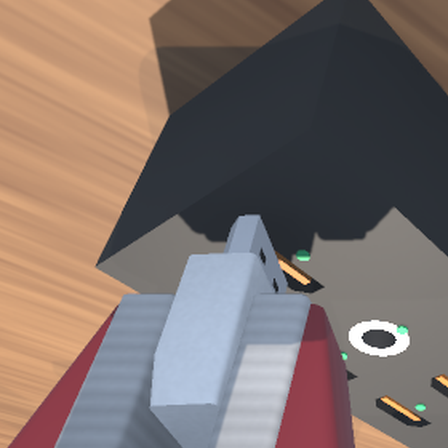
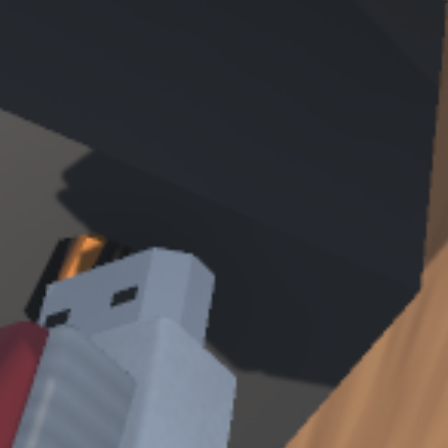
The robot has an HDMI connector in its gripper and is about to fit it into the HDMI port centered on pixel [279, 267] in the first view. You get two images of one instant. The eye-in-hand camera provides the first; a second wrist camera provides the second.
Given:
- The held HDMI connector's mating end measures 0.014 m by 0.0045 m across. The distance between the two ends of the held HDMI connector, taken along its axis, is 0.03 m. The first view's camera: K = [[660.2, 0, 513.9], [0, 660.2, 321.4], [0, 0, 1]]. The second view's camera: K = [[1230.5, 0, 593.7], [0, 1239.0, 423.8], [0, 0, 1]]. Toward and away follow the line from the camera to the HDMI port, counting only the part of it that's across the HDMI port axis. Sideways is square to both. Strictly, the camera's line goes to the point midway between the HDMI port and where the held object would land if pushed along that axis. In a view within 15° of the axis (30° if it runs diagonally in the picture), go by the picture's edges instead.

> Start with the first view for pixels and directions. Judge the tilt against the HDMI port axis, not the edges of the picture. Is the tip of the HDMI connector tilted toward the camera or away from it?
away
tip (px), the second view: [121, 281]

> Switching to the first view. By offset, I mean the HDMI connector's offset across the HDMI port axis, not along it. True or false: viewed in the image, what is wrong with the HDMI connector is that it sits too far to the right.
False

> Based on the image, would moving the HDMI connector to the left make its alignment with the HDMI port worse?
Yes
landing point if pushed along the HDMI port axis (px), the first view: [262, 240]
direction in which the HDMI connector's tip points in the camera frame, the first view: [-0.05, -0.79, 0.62]
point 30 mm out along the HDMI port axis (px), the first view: [231, 446]
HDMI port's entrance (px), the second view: [72, 288]

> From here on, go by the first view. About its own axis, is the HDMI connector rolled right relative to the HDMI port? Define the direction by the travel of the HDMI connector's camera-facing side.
yes
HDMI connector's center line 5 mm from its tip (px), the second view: [109, 333]
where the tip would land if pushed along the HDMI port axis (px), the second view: [126, 262]

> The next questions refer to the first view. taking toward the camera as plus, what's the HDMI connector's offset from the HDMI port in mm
+5.0 mm

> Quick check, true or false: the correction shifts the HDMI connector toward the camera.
False
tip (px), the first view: [259, 250]
